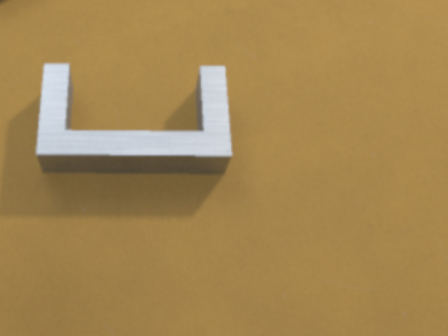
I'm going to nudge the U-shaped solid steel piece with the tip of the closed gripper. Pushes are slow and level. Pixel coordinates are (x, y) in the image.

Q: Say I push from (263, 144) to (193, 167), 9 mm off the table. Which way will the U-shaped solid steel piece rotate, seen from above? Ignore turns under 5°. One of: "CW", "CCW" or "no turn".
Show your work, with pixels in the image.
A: In the image, it goes mostly left.
The center of mass is at (134, 132).
The push's line passes below the center of mass.
Pushing left, below the center of mass, turns it clockwise.
Answer: CW
